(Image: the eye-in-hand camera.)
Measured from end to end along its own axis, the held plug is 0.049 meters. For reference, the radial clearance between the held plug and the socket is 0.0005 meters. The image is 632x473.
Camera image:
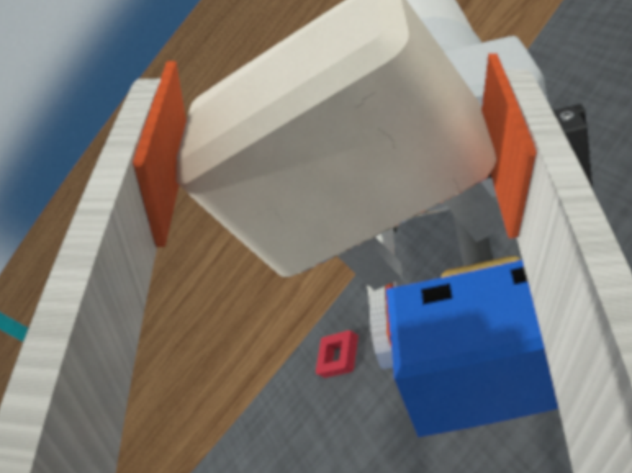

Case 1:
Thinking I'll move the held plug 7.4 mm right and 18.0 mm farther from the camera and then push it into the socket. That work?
No. Swing the held plug's rear end 19.9° right, pivoting on its tip. Then make that move, and slide it straight in.
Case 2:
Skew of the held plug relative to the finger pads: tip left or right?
Right
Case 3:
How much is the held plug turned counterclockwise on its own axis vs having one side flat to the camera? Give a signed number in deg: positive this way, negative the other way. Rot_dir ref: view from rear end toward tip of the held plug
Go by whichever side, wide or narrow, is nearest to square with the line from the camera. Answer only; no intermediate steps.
-23.1
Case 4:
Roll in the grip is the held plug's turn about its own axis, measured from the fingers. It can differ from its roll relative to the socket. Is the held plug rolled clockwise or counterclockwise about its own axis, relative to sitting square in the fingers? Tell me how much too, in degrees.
0.3° clockwise
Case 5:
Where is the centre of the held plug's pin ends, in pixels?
(438, 254)
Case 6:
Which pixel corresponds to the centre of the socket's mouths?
(481, 284)
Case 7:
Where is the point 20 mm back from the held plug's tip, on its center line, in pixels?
(380, 189)
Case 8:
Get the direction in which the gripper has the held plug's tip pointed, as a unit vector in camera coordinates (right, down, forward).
[0.58, 0.66, 0.48]
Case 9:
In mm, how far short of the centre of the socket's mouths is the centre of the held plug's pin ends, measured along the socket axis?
33.8 mm
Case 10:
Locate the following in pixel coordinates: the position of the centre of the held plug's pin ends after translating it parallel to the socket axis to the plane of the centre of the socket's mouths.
(463, 352)
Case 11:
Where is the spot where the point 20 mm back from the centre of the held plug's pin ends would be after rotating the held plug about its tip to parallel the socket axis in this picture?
(418, 175)
